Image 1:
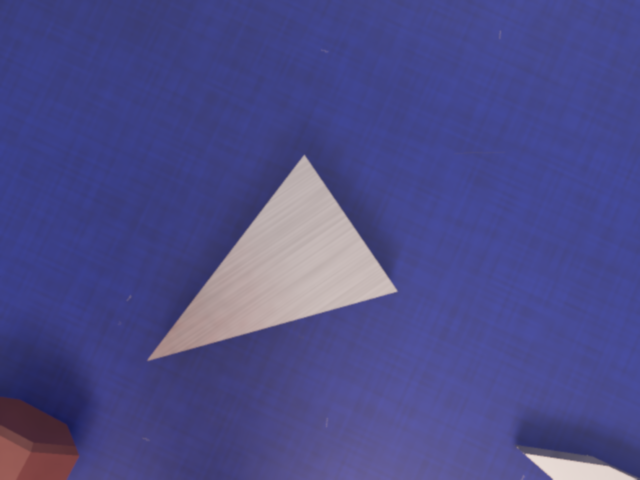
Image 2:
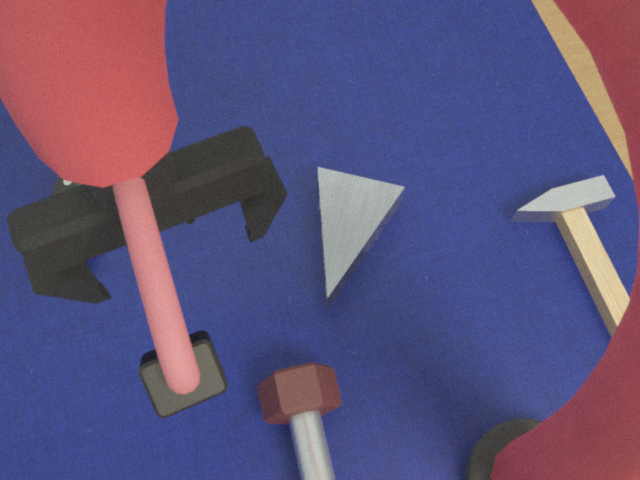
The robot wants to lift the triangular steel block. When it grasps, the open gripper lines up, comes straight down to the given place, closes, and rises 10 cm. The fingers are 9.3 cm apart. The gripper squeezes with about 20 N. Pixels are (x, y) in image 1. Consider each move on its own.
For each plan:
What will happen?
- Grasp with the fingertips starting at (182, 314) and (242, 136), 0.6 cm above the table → A finger hits the triangular steel block on the way in.
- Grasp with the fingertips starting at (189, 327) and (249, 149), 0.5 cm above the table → A finger hits the triangular steel block on the way in.
